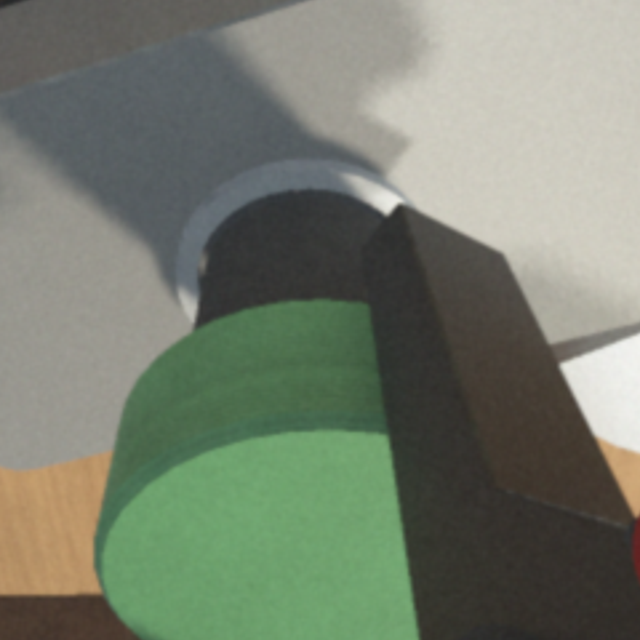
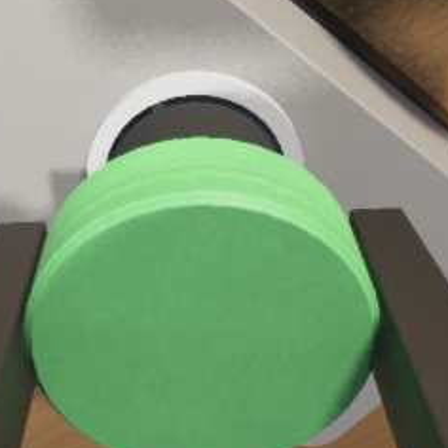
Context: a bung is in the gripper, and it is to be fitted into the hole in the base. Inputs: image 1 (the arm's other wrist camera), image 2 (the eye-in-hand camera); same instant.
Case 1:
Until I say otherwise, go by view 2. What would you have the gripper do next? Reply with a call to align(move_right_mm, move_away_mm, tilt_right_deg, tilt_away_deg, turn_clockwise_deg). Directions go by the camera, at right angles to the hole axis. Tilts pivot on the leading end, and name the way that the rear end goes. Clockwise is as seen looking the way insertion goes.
align(0.0, 0.0, 0, 0, 0)

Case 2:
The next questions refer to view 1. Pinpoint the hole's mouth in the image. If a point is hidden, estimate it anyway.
(306, 279)

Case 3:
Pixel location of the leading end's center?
(306, 283)

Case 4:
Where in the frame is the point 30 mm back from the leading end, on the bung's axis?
(316, 492)

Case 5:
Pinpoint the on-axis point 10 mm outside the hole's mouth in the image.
(308, 335)

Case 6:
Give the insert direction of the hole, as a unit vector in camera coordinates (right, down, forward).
[-0.02, -0.49, 0.87]

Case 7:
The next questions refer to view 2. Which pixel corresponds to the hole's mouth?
(195, 178)

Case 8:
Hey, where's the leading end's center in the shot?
(195, 181)

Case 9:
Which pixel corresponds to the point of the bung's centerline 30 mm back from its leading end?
(200, 304)

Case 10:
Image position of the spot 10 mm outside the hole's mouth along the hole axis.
(197, 212)

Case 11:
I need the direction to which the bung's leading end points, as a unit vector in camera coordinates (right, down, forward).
[-0.01, -0.47, 0.88]

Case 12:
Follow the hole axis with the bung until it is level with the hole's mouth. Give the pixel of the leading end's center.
(195, 178)

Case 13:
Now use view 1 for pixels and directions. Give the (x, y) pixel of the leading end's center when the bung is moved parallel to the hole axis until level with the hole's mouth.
(306, 279)

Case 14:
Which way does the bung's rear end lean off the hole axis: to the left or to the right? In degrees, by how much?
0 degrees
